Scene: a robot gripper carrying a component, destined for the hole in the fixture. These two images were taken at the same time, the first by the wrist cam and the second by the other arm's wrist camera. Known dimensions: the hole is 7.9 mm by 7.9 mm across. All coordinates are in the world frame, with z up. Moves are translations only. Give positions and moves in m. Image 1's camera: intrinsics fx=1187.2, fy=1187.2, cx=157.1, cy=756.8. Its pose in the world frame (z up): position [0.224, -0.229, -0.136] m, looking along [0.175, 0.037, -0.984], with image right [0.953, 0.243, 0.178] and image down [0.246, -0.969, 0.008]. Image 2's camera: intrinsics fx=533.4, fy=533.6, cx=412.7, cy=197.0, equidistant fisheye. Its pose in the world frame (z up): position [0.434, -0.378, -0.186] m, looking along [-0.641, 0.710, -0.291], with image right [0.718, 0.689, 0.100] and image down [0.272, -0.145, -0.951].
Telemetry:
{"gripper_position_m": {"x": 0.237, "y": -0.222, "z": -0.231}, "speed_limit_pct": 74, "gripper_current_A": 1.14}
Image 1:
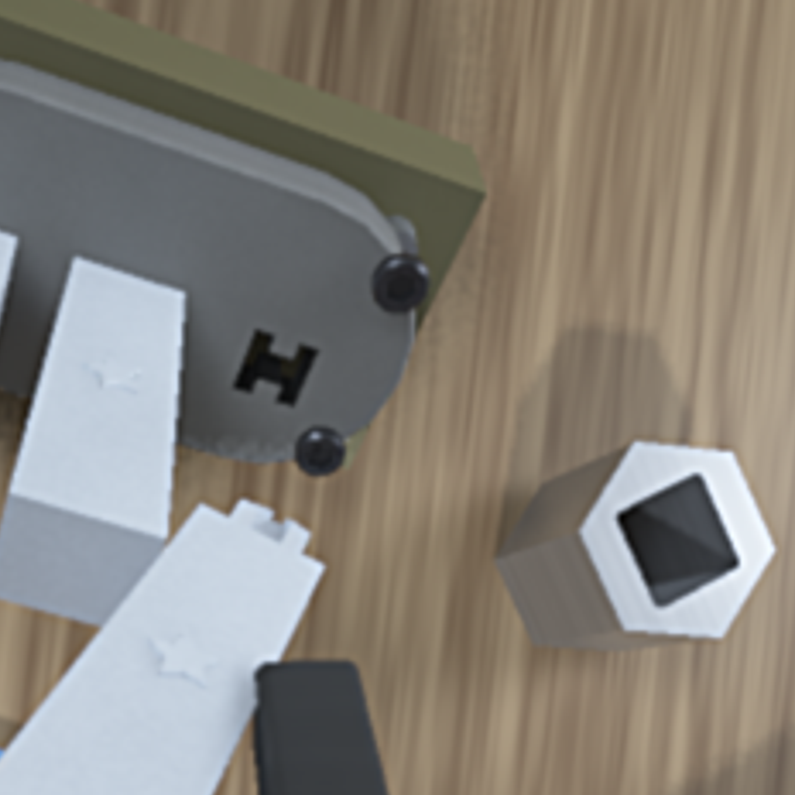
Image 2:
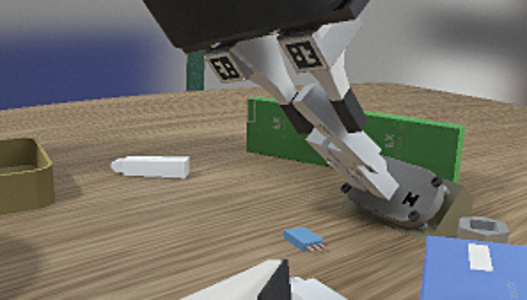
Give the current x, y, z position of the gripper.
{"x": 0.237, "y": -0.222, "z": -0.231}
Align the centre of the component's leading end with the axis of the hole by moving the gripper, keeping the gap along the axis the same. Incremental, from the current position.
{"x": 0.000, "y": 0.001, "z": 0.001}
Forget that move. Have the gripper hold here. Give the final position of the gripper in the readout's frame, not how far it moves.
{"x": 0.237, "y": -0.222, "z": -0.231}
